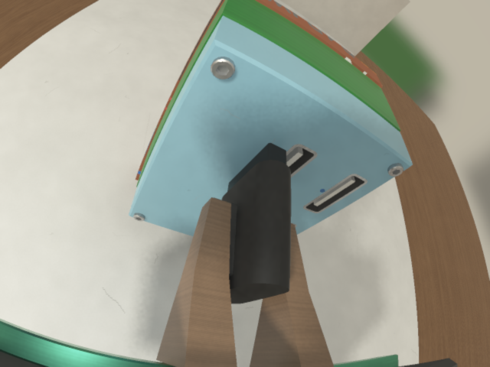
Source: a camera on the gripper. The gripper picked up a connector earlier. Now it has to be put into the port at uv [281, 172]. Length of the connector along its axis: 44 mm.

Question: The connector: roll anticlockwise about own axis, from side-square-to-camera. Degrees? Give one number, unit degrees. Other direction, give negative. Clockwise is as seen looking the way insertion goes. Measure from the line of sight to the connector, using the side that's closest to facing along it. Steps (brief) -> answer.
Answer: Across its leading end, its midline runs from (246, 164) to (263, 171)
Square to the camera, that would run from (245, 167) to (265, 169)
So it's rolled about 29° clockwise
Answer: -29

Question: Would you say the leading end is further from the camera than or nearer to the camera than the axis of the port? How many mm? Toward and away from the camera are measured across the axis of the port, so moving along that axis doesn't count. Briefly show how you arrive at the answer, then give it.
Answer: Leading end at (255, 168), port at (281, 172)
Gap along the axis ≈ 1.5 mm
Pushed straight in, it lands at (255, 164)
Its miss has a component of 6.9 px nearer to the camera
Scale that way ≈ 1.76 px/mm
Offset = 6.9 / 1.76 = 3.9 mm
Answer: Nearer, 3.9 mm

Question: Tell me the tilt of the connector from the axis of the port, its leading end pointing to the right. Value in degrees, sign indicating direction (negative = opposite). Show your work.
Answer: Leading end at (255, 168)
30 mm back along its center line: (247, 249)
If it were straight, that would be at (251, 249)
The difference has a component of 3.5 px to the left
At about 3.45 px/mm, that's 3.5 / 3.45 = 1.0 mm
Its back end leans asin(1.0 / 30) = 2° that way, so its leading end points to the right
Answer: 2

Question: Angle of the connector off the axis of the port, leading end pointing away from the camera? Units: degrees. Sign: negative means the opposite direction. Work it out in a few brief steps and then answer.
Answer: If it were straight, the connector would be seen about 51° from end-on
It's seen about 51° from end-on
Its back end leans 51 - 51 = 0°
Answer: 0

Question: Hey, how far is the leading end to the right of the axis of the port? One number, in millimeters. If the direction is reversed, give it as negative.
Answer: -9.2

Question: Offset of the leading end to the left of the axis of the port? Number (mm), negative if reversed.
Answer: 9.2

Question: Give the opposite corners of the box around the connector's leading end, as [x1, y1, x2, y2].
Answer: [227, 141, 287, 189]

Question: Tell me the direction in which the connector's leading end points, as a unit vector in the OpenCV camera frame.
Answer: [0.09, -0.81, 0.58]

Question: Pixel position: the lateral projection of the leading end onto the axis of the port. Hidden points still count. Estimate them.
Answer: (281, 175)
